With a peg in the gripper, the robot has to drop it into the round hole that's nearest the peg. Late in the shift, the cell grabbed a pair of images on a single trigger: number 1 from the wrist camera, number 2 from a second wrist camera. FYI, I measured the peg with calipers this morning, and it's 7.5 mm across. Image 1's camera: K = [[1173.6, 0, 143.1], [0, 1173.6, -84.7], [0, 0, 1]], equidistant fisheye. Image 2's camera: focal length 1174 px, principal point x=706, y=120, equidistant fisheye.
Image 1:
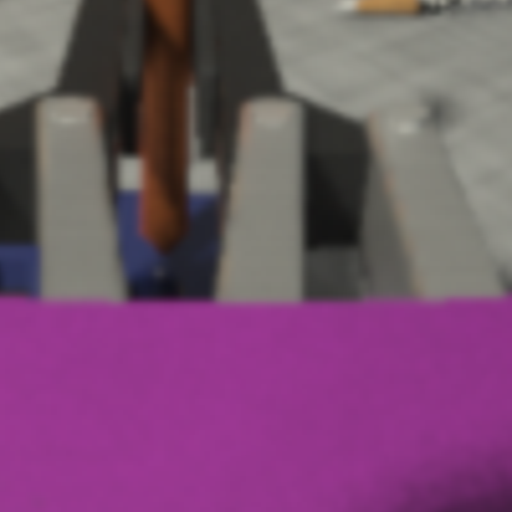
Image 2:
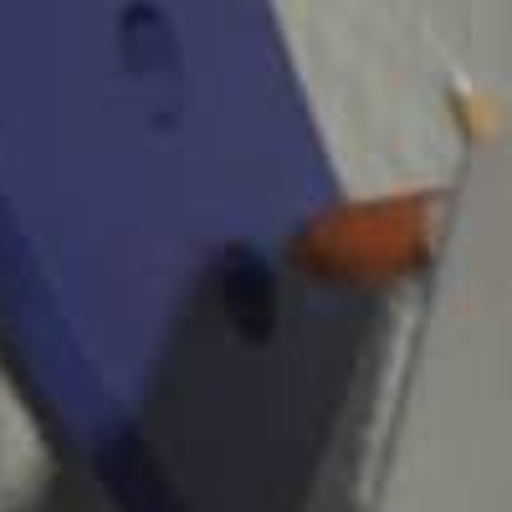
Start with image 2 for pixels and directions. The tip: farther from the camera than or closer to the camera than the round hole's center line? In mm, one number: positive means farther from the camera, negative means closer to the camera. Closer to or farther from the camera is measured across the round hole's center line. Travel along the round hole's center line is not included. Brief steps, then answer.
Image 2: tip at x=292, y=253, round hole at x=250, y=289
Image 1: tip at x=164, y=252, round hole at x=151, y=289
Let g be the gap along the axis, d the offset away from image 2's camera, and s the offset downward in image 2
s ≈ -2.6 mm
In image 2 it looks 4.7 mm out along the axis: 0.88 g + 0.47 d + 0.01 s = 4.7
In image 1 it looks 2.0 mm across the axis (right is positive): 0.56 d + 0.83 s = 2.0
Solving: g = 1.4 mm, d = 7.4 mm
Final answer: 7.4
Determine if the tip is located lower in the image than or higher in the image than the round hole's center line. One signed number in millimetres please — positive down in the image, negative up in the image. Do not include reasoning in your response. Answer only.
-2.6
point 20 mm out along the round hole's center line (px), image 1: x=151, y=184
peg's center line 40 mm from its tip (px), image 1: x=168, y=31
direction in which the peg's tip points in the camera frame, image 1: [-0.01, 0.93, 0.36]
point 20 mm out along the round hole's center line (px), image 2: x=451, y=253
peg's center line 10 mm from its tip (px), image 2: x=386, y=237
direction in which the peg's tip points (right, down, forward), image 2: [-0.98, 0.18, 0.07]
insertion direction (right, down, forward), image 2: [-0.98, 0.20, 0.08]
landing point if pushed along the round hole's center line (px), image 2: x=279, y=255
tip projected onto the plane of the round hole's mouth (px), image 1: x=164, y=259
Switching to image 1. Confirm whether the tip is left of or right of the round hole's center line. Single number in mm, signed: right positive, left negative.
2.0
